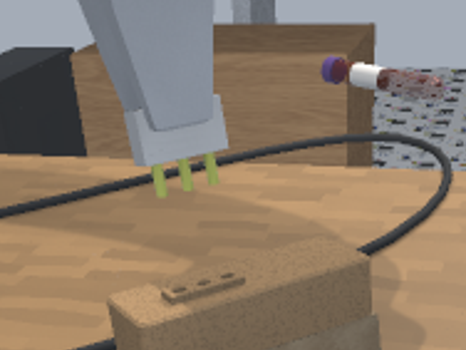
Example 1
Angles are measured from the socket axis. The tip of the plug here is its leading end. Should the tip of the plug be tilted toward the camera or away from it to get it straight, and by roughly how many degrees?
Away from the camera, 7°
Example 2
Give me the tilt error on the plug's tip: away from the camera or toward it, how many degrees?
Toward the camera, 7°
